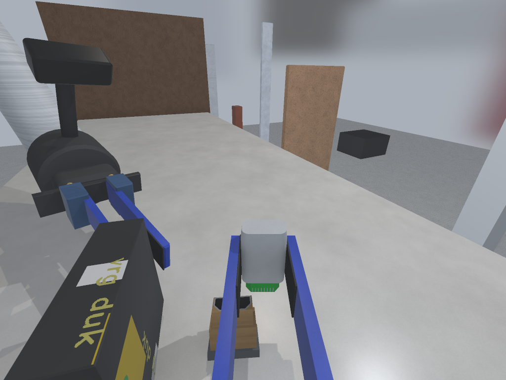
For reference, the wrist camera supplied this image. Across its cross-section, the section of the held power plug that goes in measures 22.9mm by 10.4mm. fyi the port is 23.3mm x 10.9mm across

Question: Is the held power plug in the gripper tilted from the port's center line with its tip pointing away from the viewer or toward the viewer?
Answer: away
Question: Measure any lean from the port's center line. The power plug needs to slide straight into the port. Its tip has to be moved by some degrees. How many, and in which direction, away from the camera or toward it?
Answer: 13 degrees, toward the camera.
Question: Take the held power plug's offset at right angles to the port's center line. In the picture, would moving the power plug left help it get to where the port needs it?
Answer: Yes
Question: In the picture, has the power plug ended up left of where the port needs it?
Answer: No
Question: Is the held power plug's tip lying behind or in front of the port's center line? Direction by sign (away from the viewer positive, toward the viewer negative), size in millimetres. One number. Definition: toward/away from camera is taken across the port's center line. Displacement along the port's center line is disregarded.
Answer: 7.1
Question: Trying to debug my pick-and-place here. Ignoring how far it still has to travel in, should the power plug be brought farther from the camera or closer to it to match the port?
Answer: Closer
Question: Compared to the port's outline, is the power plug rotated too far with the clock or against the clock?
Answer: with
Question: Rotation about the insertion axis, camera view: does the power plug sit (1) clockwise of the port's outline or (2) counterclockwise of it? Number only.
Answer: 1
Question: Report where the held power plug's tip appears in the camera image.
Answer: (262,285)
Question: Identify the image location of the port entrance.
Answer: (232,303)
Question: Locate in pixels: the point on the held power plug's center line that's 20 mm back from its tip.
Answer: (262,263)
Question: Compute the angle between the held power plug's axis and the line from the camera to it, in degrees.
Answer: 42
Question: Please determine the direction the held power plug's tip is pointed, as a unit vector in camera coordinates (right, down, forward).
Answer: [0.00, 0.90, 0.44]
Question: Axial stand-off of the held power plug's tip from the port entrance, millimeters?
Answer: 7.3 mm
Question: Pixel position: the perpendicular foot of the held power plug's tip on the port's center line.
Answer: (232,293)
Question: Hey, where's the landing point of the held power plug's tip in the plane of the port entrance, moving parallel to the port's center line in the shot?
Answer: (262,294)
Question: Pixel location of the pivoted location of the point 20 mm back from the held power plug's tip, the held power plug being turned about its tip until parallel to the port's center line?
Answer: (262,259)
